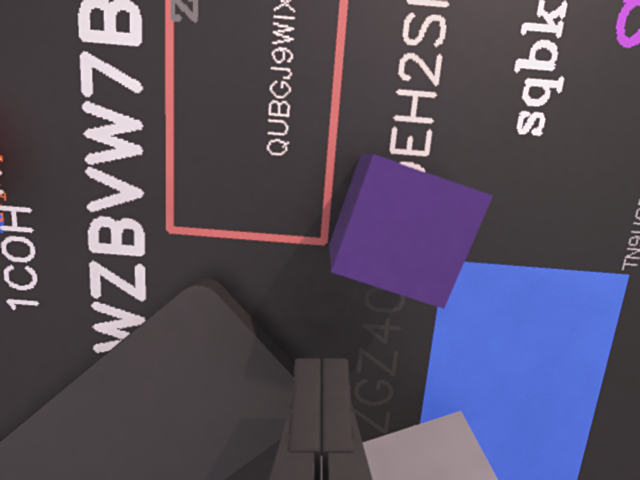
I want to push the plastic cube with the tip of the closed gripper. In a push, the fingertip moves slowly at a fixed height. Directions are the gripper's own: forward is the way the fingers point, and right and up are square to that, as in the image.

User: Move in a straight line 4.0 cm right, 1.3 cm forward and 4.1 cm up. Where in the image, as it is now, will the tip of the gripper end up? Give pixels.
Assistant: [446, 254]

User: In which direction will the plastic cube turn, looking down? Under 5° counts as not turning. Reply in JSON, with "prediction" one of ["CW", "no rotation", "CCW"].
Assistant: {"prediction": "CCW"}
